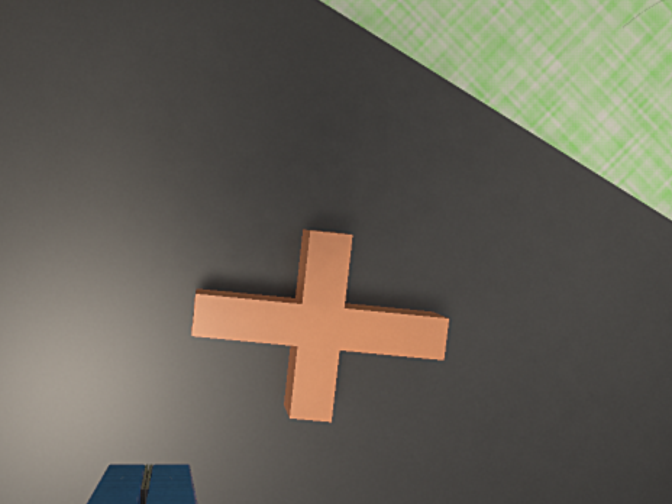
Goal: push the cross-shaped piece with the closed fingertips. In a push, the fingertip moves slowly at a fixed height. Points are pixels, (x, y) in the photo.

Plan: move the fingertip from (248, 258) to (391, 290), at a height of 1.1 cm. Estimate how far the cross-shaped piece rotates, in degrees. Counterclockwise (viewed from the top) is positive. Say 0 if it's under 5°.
-47
